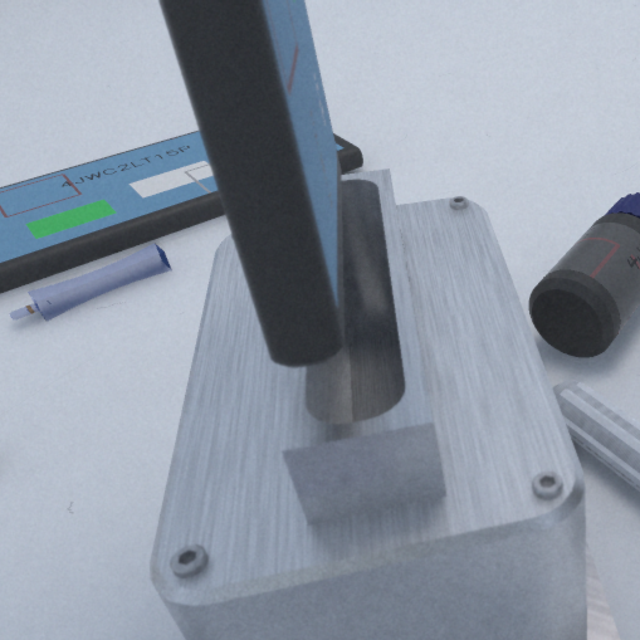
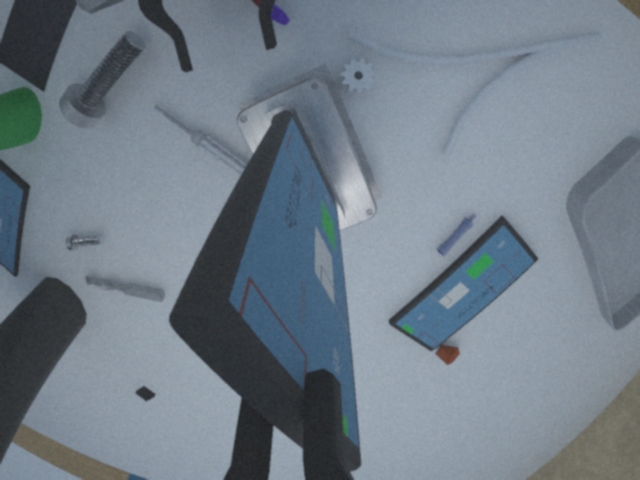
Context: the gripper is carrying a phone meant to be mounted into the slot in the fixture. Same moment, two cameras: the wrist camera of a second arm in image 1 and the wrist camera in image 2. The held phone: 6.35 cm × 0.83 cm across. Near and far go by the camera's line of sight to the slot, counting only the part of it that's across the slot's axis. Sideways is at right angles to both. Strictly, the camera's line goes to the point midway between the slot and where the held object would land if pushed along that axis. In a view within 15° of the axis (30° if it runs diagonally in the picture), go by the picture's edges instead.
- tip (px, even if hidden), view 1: (314, 248)
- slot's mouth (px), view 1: (349, 274)
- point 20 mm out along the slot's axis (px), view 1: (320, 152)
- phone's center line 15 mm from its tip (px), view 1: (289, 147)
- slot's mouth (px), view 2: (305, 169)
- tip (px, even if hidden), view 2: (308, 165)
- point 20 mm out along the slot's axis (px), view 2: (302, 180)
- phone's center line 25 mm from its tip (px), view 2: (307, 184)
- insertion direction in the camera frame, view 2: [0.03, -0.47, 0.88]
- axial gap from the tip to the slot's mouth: 6.8 mm
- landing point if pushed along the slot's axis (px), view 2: (309, 162)
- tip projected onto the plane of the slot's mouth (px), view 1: (325, 287)
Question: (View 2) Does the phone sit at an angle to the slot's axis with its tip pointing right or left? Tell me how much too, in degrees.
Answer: left, 3°
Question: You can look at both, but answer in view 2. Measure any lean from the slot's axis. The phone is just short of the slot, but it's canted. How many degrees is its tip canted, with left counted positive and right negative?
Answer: +3°
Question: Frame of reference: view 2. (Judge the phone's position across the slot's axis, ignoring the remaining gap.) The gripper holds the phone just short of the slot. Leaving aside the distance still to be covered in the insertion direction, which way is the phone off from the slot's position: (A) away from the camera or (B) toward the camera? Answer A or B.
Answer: B
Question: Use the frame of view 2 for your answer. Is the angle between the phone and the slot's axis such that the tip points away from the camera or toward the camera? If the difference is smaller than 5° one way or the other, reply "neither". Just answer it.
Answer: neither
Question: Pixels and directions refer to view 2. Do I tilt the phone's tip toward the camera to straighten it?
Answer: No.
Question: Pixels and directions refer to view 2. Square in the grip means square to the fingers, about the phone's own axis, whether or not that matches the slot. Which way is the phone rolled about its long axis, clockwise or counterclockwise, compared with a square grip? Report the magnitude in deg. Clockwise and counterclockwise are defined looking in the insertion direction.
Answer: 0°
